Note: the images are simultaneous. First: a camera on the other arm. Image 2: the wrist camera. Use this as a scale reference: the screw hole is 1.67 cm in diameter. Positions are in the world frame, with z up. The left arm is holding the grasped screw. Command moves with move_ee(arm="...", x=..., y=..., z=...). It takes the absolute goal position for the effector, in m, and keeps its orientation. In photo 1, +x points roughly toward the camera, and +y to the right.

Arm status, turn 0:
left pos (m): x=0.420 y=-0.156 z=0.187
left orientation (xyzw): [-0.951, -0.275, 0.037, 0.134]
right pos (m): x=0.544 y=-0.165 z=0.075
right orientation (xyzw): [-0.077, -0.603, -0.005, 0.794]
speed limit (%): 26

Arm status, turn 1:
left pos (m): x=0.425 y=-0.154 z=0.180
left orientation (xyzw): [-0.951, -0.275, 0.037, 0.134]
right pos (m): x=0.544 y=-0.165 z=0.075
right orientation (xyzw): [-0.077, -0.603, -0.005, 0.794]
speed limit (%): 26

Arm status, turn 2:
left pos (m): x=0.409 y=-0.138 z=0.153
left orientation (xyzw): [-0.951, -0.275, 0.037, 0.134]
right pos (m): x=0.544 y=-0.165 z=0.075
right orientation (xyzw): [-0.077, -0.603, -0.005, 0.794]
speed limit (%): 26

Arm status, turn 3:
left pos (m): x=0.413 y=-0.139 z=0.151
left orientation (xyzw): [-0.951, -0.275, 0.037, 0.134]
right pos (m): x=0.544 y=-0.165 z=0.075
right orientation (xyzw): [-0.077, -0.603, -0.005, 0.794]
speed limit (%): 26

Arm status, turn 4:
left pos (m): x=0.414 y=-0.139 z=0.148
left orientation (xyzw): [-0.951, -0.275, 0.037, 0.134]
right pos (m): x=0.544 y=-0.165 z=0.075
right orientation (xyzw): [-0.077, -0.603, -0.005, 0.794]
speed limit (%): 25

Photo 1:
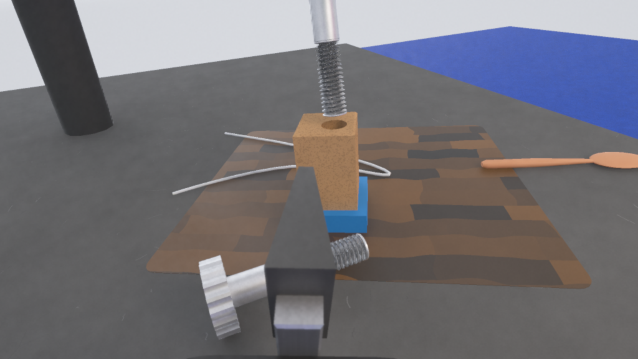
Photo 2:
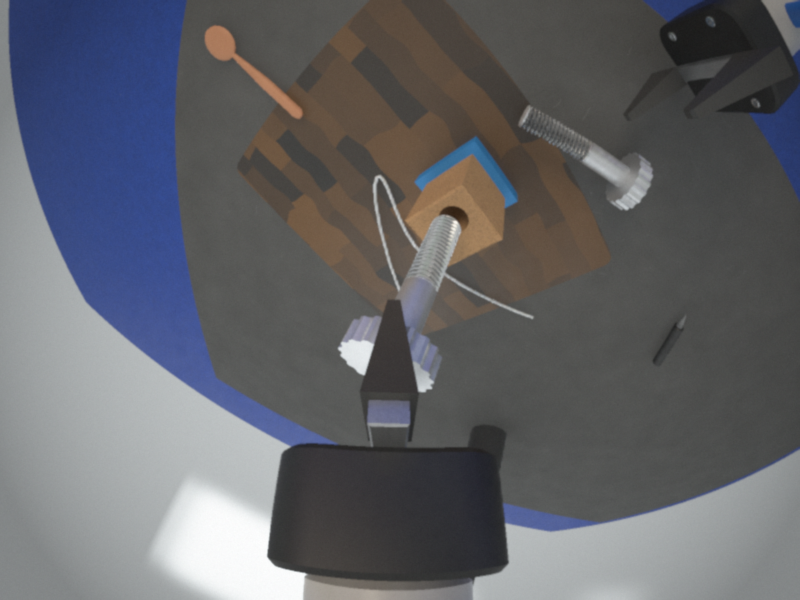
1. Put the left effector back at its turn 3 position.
move_ee(arm="left", x=0.413, y=-0.139, z=0.151)

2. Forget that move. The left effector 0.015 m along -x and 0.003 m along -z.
move_ee(arm="left", x=0.399, y=-0.139, z=0.145)
